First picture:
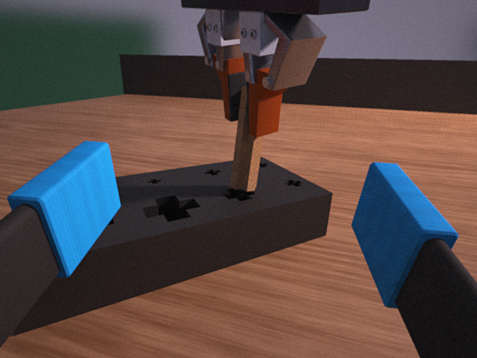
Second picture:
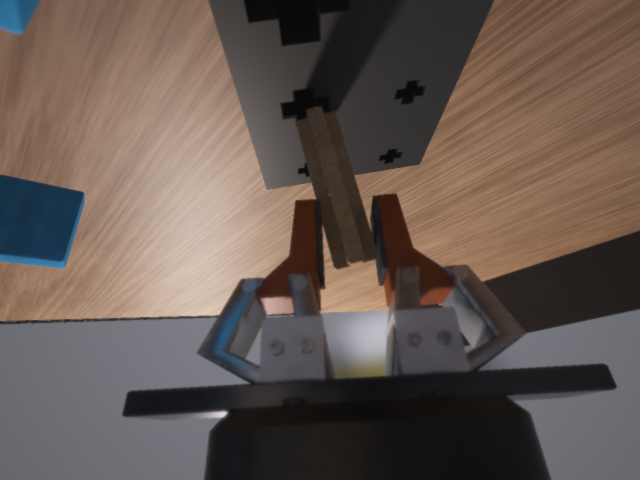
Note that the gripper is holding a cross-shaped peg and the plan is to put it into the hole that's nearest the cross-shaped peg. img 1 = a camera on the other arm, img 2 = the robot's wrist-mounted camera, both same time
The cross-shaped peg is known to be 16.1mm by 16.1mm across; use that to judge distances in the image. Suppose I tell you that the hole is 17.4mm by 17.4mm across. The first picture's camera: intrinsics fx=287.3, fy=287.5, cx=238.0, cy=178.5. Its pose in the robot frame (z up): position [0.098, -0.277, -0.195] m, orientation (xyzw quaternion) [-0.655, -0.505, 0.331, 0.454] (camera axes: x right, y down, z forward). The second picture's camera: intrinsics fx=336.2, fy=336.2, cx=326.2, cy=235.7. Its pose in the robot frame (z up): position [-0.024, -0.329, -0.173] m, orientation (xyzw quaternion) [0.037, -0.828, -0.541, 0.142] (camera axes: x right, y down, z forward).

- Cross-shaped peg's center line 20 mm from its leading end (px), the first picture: [247, 157]
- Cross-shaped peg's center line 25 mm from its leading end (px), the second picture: [331, 174]
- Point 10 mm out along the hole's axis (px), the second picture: [310, 128]
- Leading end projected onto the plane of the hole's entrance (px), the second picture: [314, 115]
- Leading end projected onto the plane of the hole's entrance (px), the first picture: [242, 190]
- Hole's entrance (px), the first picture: [239, 193]
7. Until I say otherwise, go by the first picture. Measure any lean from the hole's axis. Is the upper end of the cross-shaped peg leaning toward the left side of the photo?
No
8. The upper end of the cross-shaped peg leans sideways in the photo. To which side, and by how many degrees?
Right, 6°
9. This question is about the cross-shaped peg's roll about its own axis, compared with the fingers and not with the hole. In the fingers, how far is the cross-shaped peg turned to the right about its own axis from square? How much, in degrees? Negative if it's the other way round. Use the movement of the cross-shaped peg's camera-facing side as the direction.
2
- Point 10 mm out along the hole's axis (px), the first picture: [239, 178]
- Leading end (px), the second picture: [315, 118]
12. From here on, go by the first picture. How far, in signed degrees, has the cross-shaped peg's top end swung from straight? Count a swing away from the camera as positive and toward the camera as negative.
+7°
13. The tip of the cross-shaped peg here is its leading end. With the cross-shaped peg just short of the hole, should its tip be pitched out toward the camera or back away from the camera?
Back away from the camera
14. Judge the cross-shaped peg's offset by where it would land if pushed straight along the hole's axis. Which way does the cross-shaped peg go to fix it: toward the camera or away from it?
Toward the camera, 5 mm.
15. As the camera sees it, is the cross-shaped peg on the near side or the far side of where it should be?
the far side
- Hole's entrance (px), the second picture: [305, 108]
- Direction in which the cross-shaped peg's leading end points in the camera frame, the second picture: [-0.25, -0.94, 0.23]
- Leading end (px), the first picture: [243, 188]
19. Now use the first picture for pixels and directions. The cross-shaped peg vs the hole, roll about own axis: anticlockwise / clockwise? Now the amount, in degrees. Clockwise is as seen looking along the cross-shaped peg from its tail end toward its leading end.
Anticlockwise, 6 deg
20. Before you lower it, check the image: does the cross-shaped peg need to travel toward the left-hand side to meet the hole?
Yes
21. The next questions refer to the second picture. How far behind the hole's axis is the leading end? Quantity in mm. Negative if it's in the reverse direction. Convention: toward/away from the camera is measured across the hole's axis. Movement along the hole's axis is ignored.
5
